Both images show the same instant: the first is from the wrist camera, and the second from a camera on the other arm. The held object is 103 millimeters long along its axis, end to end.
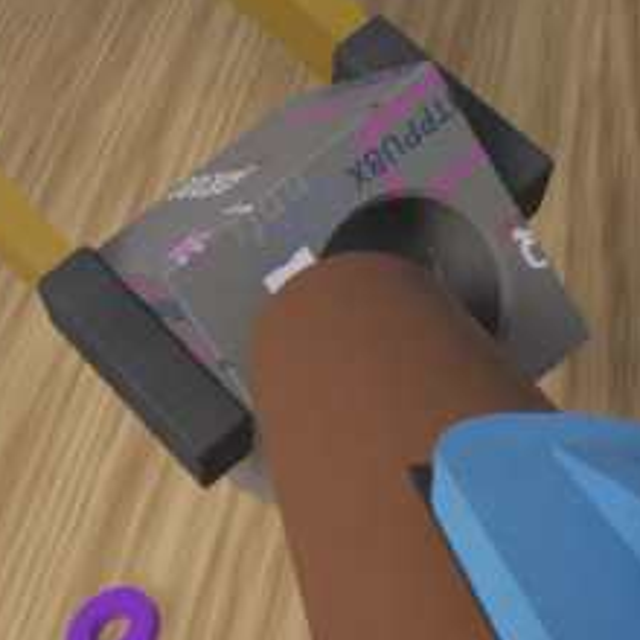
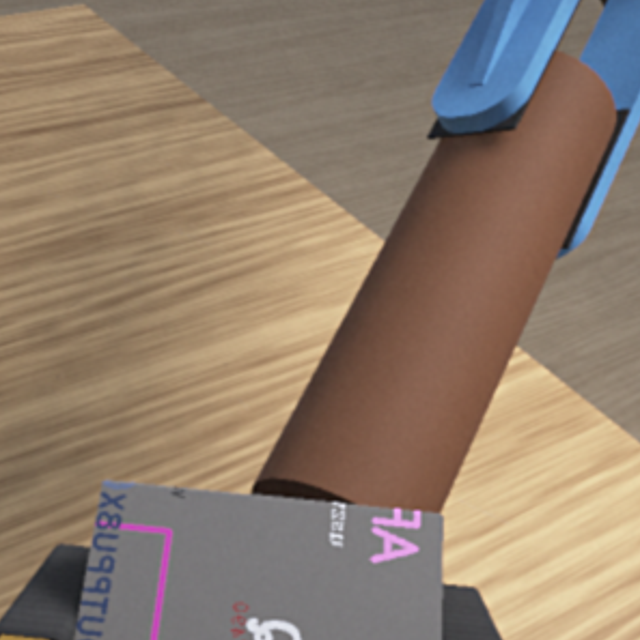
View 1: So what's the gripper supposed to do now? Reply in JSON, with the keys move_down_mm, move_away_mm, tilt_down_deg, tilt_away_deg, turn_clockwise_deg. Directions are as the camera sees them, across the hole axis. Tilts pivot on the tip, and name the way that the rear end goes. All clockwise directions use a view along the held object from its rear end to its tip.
{"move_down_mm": -8.6, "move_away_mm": 10.1, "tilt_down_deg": -14, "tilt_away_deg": 16, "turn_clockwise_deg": 0}
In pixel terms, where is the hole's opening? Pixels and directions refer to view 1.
(413, 305)
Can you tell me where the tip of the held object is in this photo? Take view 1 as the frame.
(357, 361)
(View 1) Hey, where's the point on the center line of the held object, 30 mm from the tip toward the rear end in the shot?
(398, 438)
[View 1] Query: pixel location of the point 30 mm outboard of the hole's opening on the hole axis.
(539, 318)
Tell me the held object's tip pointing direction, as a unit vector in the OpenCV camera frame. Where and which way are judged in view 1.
[0.00, -0.35, 0.94]
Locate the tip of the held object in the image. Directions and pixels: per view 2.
(331, 529)
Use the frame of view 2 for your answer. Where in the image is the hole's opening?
(248, 554)
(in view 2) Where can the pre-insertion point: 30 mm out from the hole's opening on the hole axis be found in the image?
(265, 396)
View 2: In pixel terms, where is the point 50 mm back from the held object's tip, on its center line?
(444, 301)
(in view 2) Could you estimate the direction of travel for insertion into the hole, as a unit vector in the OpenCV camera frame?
[-0.11, 0.89, -0.45]
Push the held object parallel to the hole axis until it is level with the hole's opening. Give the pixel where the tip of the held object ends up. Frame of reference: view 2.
(329, 560)
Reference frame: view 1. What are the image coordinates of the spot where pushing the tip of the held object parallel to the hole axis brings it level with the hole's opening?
(339, 357)
